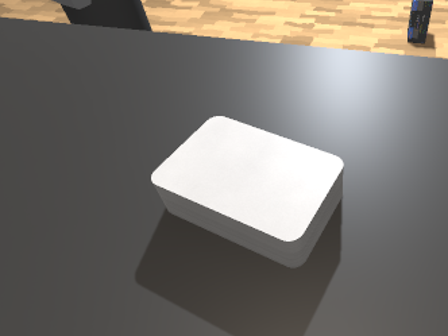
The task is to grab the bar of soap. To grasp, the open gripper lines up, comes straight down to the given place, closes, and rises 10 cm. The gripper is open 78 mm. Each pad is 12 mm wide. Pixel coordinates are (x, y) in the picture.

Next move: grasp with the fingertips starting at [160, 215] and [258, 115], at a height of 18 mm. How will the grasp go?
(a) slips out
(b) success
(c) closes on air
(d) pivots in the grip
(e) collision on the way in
b
